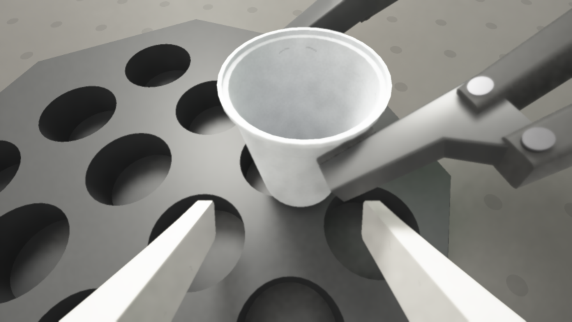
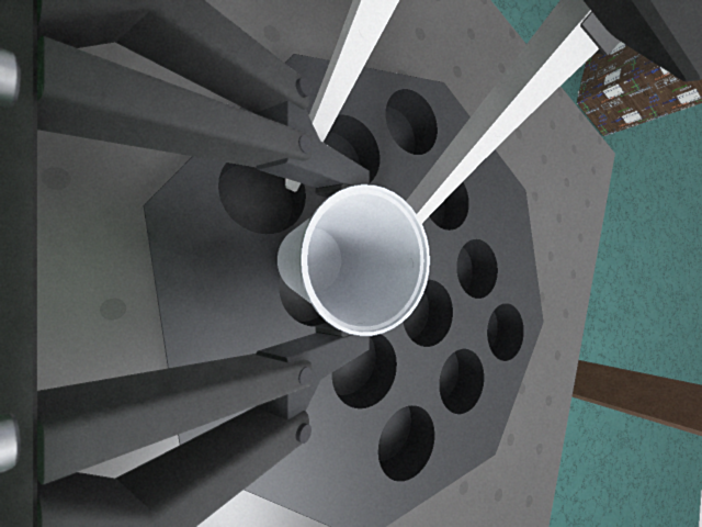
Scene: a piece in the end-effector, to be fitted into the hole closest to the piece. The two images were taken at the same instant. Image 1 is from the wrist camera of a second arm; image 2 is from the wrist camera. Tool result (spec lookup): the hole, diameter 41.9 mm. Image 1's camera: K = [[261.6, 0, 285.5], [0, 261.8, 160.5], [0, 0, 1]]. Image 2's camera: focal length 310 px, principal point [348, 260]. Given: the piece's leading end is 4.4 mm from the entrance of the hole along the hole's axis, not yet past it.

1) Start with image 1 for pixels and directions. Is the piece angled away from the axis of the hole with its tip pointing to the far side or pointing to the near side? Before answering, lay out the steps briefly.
Tip at [299, 173]
50 mm back along its center line: [302, 92]
If it were straight, that would be at [306, 98]
The difference has a component of 5.9 px to the far side
At about 2.34 px/mm, that's 5.9 / 2.34 = 2.5 mm
Its back end leans asin(2.5 / 50) = 3° that way, so its tip points to the near side
Answer: Near side
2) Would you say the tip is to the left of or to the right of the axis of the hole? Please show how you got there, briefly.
Tip at [299, 173], hole at [280, 158]
Gap along the axis ≈ 4.4 mm
Pushed straight in, it lands at [299, 177]
Its miss has a component of 18.9 px right
Scale that way ≈ 2.0 px/mm
Offset = 18.9 / 2.0 = 9.4 mm
Answer: Right
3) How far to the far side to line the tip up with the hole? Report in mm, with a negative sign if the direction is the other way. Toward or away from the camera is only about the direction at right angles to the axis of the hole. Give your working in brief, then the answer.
Image 1: tip at [299, 173], hole at [280, 158]
Image 2: tip at [311, 260], hole at [318, 285]
Let g be the gap along the axis, d the offset away from image 1's camera, and s the offset to the right in image 1
s ≈ 9.5 mm
In image 1 it looks -7.3 mm out along the axis: 0.51 g + 0.86 d - 0.06 s = -7.3
In image 2 it looks -12.6 mm across the axis (down is positive): 0.97 d - 0.25 s = -12.6
Solving: g = 4.6 mm, d = -10.5 mm
Answer: 10.5
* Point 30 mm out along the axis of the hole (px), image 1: [279, 121]
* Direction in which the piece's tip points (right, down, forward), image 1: [0.03, 0.55, 0.84]
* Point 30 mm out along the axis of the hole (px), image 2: [345, 287]
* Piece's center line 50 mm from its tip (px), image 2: [362, 260]
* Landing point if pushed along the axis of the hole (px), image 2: [308, 260]
